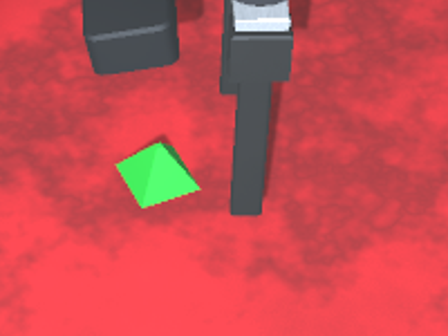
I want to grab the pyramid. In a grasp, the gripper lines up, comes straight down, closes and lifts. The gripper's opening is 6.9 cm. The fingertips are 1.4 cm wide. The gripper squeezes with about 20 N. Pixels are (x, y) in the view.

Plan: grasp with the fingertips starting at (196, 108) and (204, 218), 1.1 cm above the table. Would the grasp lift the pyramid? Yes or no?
No
